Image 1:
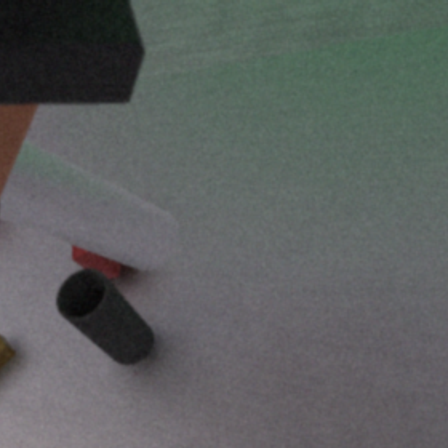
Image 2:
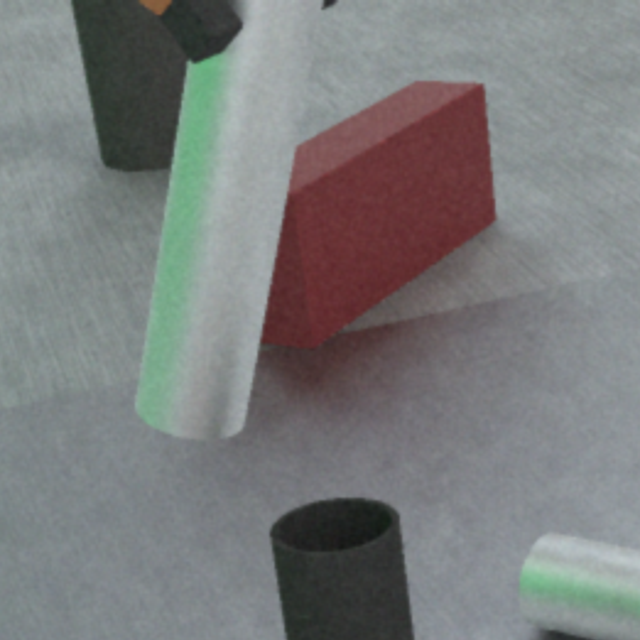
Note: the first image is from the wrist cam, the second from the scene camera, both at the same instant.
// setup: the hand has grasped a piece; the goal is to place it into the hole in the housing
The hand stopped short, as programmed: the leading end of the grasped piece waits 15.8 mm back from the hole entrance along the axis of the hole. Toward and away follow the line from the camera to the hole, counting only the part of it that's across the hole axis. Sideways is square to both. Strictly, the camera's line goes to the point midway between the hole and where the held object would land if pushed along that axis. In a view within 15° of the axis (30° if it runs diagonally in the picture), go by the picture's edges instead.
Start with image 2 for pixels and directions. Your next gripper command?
Swing the piece's rear end 17° left and 6° away from the camera, pivoting on its tip. Move the piece 0.0238 m right and 0.0266 m towards the camera. Then push it straight in.
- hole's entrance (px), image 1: (81, 294)
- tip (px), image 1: (152, 241)
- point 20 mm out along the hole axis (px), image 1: (59, 272)
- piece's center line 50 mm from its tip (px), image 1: (59, 200)
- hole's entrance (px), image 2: (334, 525)
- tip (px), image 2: (190, 412)
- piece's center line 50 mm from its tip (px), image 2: (231, 170)
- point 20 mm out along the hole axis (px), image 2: (321, 427)
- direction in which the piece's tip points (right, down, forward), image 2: [-0.22, 0.84, 0.50]
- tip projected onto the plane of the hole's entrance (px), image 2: (202, 486)
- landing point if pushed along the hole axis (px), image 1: (165, 262)
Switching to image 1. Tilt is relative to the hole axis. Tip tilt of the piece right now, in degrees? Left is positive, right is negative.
-18°
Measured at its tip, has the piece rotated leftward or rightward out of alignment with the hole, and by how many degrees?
Rightward, 18°
